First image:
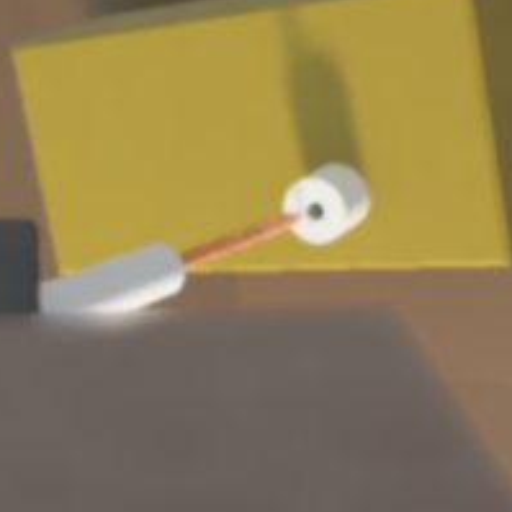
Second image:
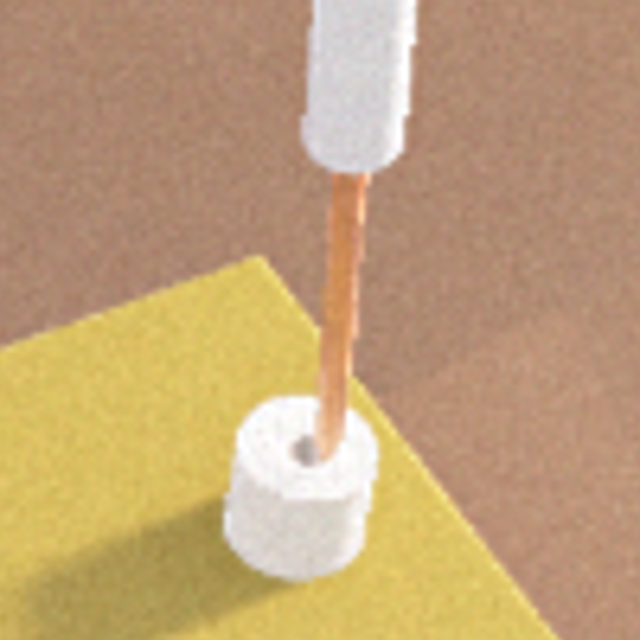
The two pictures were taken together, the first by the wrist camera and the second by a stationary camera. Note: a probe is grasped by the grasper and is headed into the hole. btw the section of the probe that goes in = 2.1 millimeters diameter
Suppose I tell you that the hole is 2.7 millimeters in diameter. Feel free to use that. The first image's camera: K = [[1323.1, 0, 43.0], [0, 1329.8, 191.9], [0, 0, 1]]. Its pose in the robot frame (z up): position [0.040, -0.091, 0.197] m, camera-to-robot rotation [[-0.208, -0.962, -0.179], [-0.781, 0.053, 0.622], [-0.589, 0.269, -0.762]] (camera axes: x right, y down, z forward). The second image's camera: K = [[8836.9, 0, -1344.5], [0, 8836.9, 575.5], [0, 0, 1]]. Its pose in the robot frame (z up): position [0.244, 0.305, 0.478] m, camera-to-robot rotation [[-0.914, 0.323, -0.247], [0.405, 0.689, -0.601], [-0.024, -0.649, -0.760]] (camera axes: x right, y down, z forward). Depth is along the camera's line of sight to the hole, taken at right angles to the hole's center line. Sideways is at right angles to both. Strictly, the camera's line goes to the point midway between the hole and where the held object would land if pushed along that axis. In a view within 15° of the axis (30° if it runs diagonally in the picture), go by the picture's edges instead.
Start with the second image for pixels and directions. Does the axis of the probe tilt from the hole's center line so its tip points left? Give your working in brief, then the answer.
Tip at [326, 463]
30 mm back along its center line: [350, 178]
If it were straight, that would be at [383, 151]
The difference has a component of 28.3 px left
At about 16.08 px/mm, that's 28.3 / 16.08 = 1.8 mm
Its rear end leans asin(1.8 / 30) = 3° that way, so its tip points right
Answer: no
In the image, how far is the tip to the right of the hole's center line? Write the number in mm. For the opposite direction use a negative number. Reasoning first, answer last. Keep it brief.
Tip at [326, 463], hole at [307, 448]
Gap along the axis ≈ 0.2 mm
Pushed straight in, it lands at [326, 465]
Its miss has a component of 22.1 px right
Scale that way ≈ 15.41 px/mm
Offset = 22.1 / 15.41 = 1.4 mm
Answer: 1.4
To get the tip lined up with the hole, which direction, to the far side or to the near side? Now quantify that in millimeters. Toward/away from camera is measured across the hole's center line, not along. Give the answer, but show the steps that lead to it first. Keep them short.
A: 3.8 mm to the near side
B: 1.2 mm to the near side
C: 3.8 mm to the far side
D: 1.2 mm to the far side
The second image: tip at [326, 463], hole at [307, 448]
The first image: tip at [302, 214], hole at [314, 211]
Let g be the gap along the axis, d the offset away from the second image's camera, and s the offset to the right in the second image
s ≈ 1.4 mm
In the second image it looks -0.8 mm out along the axis: 0.67 g + 0.74 d = -0.8
In the first image it looks 1.6 mm out along the axis: 0.51 g - 0.36 d + 0.78 s = 1.6
Solving: g = 0.1 mm, d = -1.2 mm
Answer: D
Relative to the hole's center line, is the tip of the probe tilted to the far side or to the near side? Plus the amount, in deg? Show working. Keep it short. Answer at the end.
If it were straight, the probe would be seen about 42° from end-on
It's seen about 37° from end-on
Its rear end leans 42 - 37 = 5° to the near side, so its tip points to the far side
Answer: 5° to the far side
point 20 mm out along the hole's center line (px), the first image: [245, 255]
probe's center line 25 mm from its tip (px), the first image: [204, 252]
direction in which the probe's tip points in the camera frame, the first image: [0.63, -0.17, 0.75]
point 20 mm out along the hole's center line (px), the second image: [343, 243]
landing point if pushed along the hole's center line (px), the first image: [303, 214]
